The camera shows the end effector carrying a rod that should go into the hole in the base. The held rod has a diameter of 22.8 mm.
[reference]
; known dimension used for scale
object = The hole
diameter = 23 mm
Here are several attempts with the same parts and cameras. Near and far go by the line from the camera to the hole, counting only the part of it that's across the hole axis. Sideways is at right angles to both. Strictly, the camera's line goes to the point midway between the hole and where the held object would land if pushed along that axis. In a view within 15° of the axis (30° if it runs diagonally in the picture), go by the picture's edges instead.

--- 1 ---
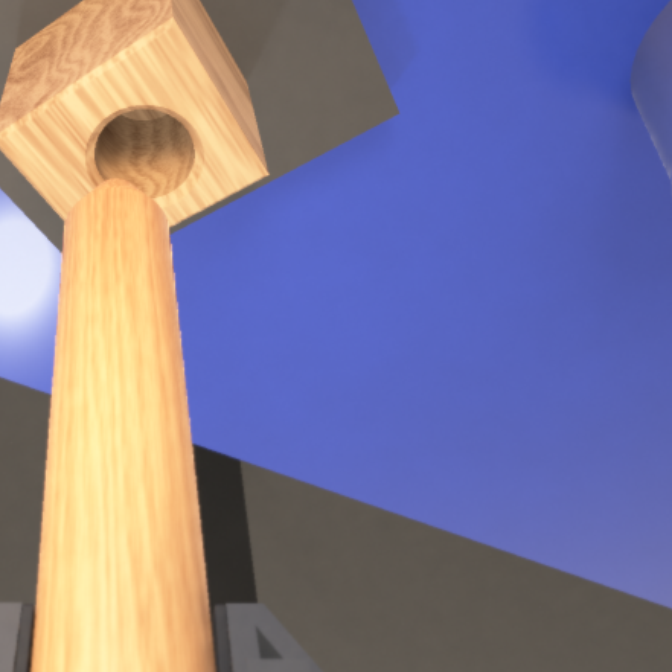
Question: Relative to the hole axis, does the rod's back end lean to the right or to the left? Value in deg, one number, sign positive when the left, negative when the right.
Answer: -2

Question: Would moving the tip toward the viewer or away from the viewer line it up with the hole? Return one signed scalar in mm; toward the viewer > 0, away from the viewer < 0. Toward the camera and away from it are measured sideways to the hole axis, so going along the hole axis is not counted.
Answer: +7.2

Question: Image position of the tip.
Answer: (116, 198)

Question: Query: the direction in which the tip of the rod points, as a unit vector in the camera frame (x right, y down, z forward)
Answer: [-0.04, -0.71, 0.70]

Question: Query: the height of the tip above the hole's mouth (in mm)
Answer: 4.1

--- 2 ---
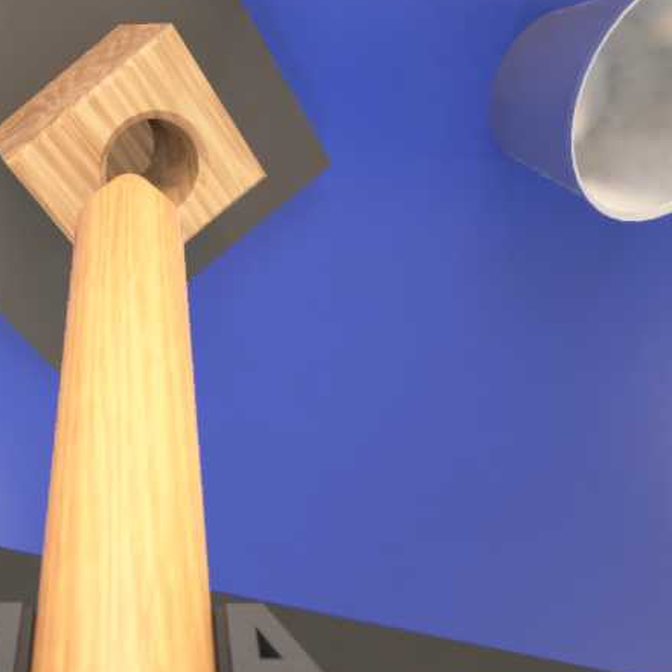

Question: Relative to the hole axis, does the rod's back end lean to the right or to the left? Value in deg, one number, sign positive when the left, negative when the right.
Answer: +14

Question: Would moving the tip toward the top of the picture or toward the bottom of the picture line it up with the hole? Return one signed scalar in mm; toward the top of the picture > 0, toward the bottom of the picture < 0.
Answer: +4.0

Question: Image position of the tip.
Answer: (129, 193)

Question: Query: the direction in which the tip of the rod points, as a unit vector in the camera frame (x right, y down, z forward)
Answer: [-0.01, -0.72, 0.70]

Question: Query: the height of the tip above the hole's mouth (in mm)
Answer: 4.6

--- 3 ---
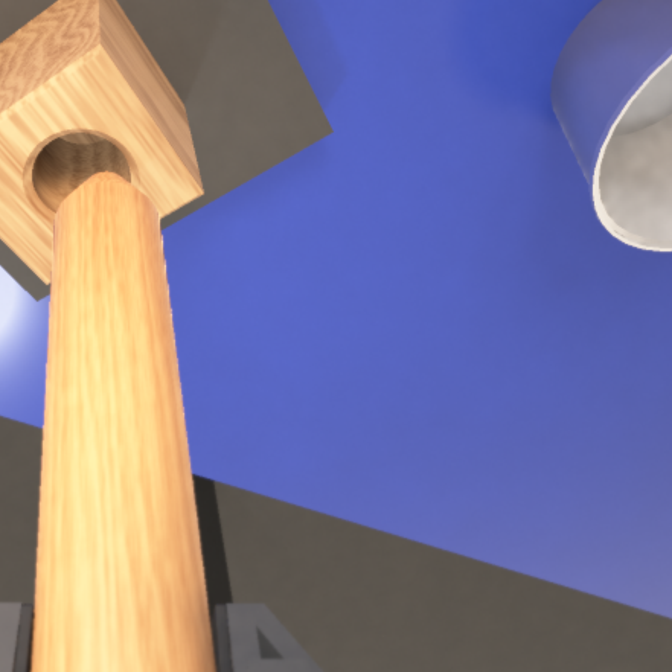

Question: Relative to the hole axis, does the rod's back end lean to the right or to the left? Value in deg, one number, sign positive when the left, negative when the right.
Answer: 0

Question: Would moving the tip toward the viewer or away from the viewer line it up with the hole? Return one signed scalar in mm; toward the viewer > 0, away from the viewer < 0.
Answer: -0.2

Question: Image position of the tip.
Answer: (106, 191)

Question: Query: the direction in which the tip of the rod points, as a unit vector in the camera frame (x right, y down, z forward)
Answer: [-0.06, -0.72, 0.69]

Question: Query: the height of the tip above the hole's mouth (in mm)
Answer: 4.0

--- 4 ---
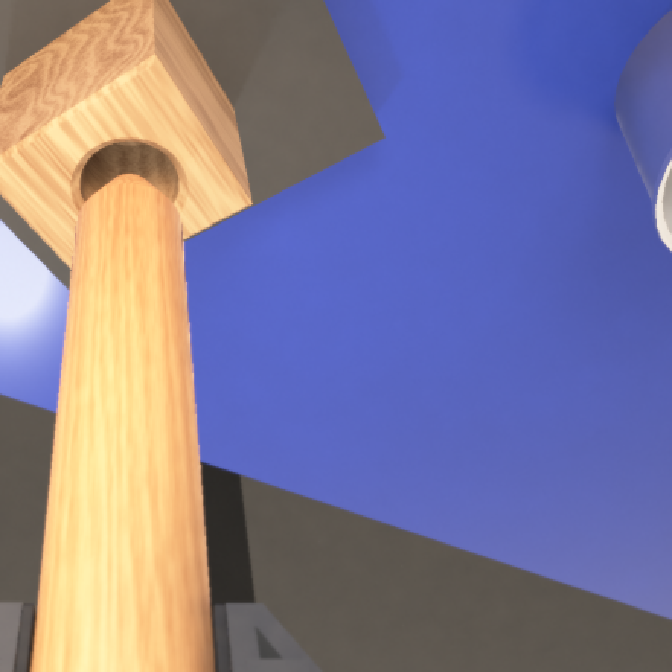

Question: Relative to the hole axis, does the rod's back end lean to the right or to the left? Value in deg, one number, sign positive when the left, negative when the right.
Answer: 0

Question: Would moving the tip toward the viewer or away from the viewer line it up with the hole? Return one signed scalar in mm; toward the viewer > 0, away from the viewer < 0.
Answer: 0.0

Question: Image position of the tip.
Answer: (129, 193)

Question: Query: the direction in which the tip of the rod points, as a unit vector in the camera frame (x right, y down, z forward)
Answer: [-0.01, -0.72, 0.70]

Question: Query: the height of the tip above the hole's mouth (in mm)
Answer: 0.9

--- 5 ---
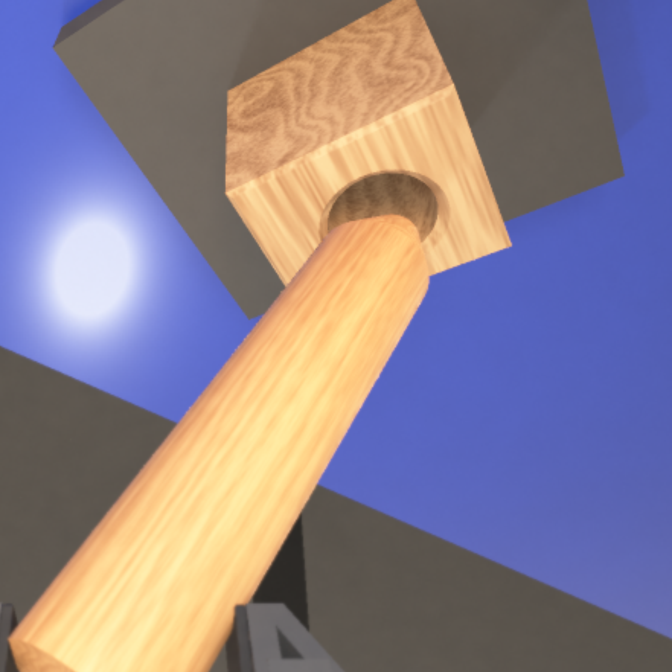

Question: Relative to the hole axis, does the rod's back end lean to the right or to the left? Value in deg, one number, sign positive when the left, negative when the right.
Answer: +26

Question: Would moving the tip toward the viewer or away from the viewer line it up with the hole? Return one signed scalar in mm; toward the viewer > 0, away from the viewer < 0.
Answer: +1.3

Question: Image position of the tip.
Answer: (394, 235)

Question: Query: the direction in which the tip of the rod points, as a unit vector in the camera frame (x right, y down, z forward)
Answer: [0.55, -0.60, 0.58]

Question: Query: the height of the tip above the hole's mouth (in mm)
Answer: 3.1

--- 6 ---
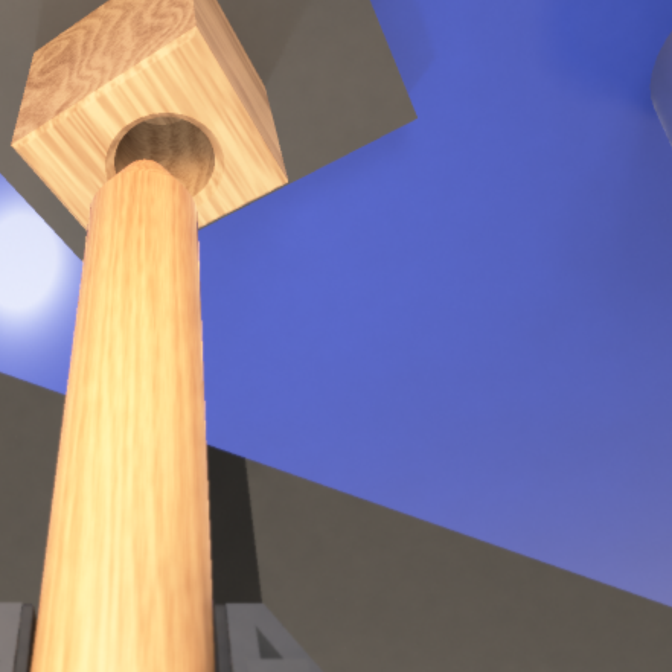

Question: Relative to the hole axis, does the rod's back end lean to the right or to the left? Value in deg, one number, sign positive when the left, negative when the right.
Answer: +1

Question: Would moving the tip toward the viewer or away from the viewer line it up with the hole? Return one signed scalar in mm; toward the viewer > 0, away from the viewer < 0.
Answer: +0.8

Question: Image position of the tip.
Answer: (145, 179)

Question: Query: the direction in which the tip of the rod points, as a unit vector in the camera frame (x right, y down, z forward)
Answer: [0.02, -0.74, 0.67]

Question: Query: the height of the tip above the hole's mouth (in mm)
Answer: 3.2
